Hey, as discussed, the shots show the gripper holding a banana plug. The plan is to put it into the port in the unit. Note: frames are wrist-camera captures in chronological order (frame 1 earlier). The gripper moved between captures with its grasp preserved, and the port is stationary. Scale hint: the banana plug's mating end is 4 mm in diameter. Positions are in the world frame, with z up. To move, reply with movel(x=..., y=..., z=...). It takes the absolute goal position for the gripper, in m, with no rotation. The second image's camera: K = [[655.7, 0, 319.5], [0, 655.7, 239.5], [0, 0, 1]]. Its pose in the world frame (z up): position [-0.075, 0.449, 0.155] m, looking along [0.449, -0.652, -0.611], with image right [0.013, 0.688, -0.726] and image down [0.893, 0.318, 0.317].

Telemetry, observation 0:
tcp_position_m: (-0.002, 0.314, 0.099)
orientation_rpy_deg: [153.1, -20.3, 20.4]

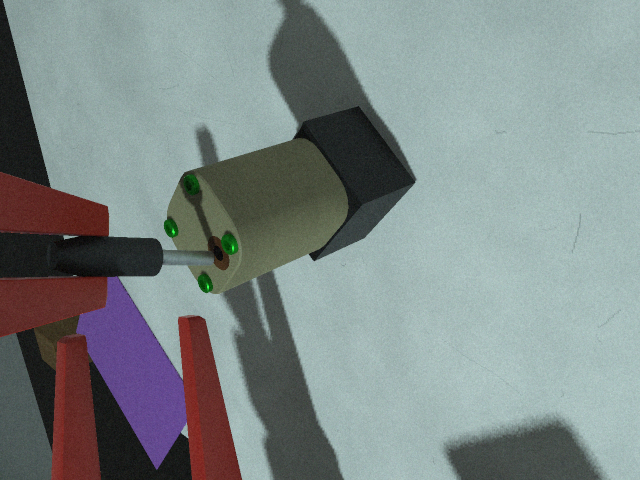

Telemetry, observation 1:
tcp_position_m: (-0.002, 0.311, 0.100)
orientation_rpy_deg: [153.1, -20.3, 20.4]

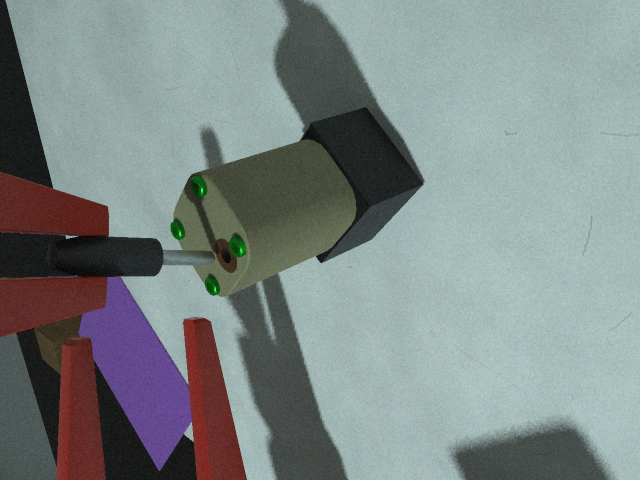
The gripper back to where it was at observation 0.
movel(x=-0.002, y=0.314, z=0.099)
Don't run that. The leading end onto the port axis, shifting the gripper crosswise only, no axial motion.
movel(x=-0.003, y=0.315, z=0.100)
